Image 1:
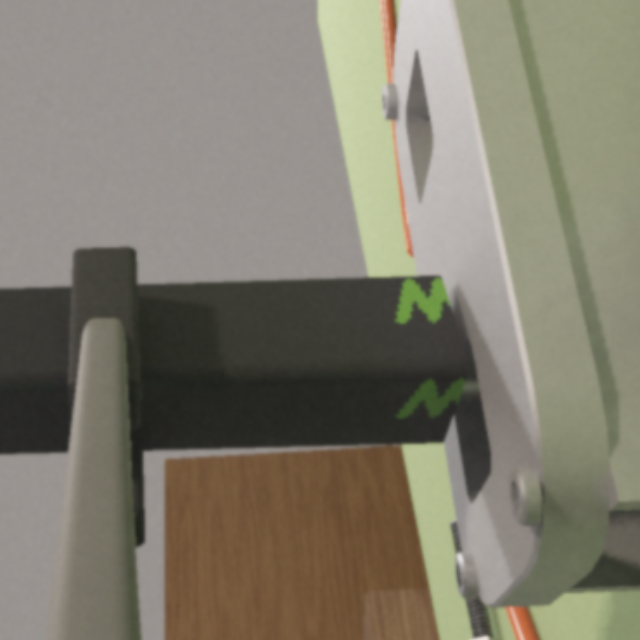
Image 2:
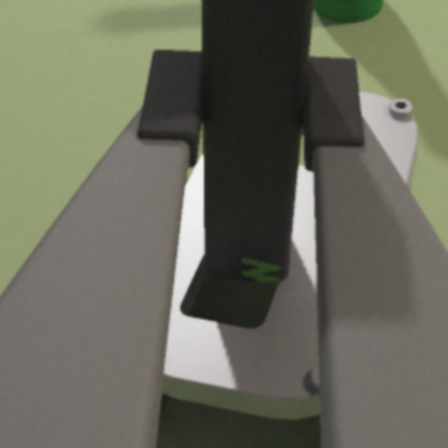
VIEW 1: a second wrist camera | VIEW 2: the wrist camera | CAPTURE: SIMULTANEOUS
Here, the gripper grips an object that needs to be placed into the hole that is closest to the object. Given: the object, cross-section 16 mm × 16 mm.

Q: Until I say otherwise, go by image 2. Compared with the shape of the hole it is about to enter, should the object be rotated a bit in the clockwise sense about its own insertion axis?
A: Yes
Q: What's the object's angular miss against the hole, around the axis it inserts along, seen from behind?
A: 16 degrees counterclockwise
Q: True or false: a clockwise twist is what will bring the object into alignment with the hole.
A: True
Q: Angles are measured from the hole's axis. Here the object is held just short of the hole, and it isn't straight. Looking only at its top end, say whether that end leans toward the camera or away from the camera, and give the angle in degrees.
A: Toward the camera, 3°
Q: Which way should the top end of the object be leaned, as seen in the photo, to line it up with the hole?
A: Left
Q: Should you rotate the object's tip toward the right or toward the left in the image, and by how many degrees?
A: Toward the right, 6°
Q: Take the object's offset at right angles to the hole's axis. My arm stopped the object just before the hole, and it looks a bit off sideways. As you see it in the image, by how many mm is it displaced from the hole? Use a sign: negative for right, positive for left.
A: -3.8 mm
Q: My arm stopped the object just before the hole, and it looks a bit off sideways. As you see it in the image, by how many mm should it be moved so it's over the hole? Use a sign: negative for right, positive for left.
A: +3.8 mm
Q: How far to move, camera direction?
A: 7.3 mm toward the camera.
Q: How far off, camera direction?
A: 7.3 mm too far from the camera.
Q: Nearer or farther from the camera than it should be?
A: farther
